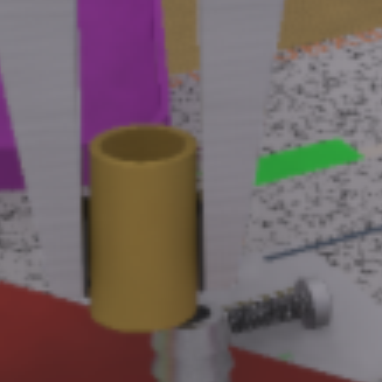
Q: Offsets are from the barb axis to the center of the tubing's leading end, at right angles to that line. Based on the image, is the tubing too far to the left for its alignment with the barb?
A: Yes
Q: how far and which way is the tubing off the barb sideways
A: 8.9 mm left
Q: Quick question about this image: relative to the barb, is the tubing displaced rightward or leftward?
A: It's displaced leftward.
